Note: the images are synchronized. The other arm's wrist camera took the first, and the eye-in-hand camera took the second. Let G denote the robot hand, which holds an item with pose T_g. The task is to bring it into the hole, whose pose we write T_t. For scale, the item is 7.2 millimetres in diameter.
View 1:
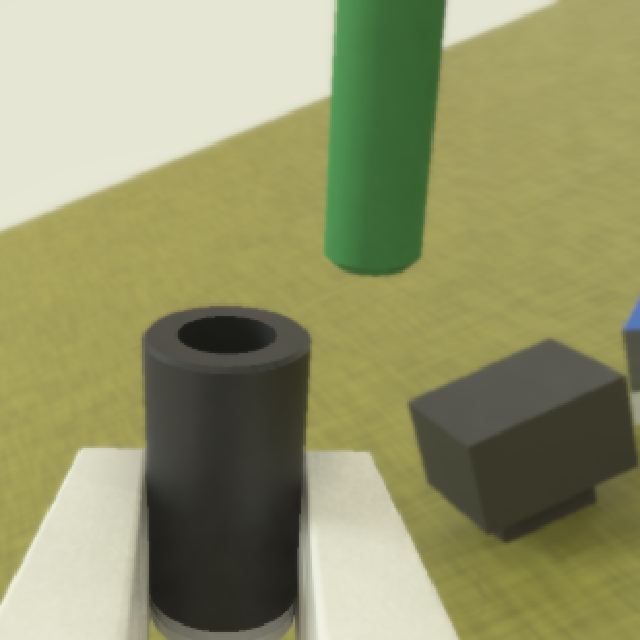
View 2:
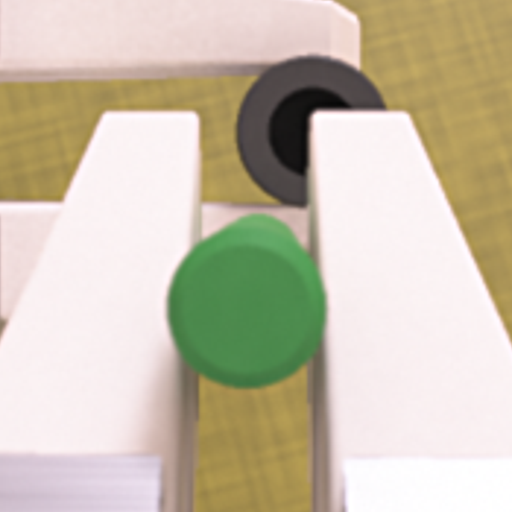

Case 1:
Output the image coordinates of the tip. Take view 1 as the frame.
(371,262)

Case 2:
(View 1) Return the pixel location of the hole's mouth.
(226,334)

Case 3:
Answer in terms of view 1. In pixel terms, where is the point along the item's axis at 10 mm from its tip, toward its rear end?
(382,120)

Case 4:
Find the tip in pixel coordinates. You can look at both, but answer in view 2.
(258,255)

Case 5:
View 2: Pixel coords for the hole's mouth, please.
(313,132)

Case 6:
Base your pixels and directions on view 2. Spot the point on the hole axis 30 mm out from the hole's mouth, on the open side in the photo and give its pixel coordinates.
(329,120)

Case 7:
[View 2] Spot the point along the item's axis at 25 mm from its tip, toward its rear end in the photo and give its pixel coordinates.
(255,268)

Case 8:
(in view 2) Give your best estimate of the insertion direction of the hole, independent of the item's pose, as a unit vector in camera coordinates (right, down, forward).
[0.05, -0.04, 1.00]

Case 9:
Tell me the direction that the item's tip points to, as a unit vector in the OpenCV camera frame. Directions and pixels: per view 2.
[0.06, -0.02, 1.00]

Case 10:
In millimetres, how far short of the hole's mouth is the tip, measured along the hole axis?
7.7 mm

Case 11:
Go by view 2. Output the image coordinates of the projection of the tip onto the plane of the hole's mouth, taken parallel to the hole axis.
(257,251)

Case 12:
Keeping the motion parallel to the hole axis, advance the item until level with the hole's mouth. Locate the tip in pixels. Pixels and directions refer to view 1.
(363,360)

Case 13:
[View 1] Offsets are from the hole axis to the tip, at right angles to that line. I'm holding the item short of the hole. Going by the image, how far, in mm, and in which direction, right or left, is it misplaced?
10.9 mm, right

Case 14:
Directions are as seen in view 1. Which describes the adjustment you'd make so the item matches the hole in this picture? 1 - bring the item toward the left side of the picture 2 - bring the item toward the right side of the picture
1

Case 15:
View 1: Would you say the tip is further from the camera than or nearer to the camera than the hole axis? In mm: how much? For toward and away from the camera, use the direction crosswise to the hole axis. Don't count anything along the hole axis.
4.2 mm nearer

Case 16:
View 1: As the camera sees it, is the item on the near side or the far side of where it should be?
the near side

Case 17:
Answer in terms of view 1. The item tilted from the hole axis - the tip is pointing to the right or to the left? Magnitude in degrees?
1° right

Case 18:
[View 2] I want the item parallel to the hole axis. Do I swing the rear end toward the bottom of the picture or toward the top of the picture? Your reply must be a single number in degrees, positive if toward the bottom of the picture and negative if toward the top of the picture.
1

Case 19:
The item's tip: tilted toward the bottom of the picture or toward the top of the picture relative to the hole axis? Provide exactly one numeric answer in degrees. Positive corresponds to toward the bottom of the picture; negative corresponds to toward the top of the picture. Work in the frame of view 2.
1
